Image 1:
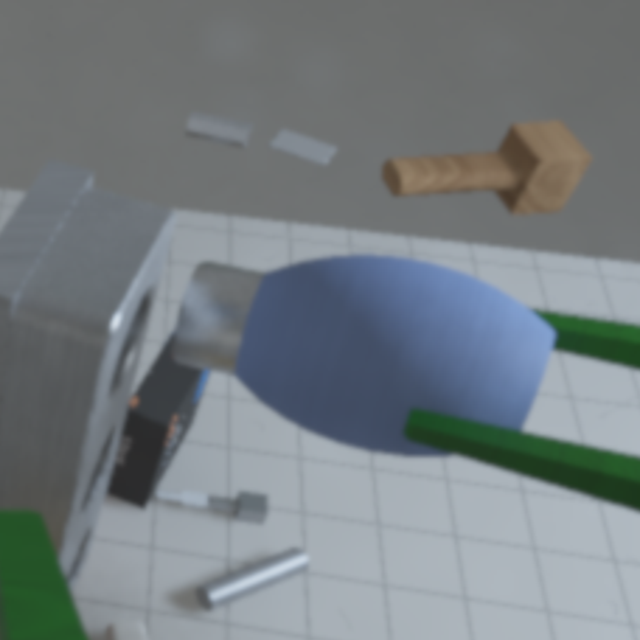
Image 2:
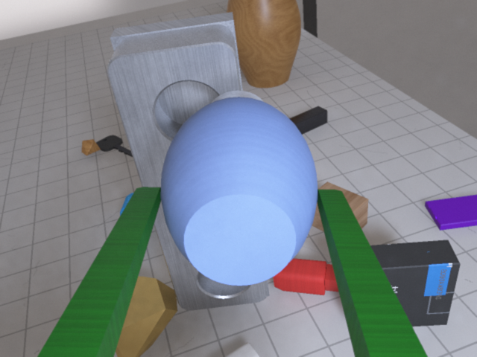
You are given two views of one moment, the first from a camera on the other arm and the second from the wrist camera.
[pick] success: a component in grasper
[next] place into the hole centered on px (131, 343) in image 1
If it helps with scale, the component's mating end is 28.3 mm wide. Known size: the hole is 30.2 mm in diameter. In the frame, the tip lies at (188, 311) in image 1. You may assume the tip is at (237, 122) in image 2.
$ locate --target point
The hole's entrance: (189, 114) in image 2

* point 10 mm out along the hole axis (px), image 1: (167, 355)
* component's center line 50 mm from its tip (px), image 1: (382, 355)
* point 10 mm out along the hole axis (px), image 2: (188, 125)
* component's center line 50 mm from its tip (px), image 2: (238, 179)
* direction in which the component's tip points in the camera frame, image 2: [-0.01, -0.48, 0.88]
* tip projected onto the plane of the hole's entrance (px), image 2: (236, 111)
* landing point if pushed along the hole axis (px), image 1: (153, 300)

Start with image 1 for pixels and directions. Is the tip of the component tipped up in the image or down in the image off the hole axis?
down

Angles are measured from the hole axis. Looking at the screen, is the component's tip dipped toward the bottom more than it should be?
Yes

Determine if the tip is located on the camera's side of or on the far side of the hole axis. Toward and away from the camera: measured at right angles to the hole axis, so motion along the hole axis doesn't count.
far side

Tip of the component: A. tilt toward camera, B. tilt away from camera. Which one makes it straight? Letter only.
A

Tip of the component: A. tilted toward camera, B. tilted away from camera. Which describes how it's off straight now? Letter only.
B
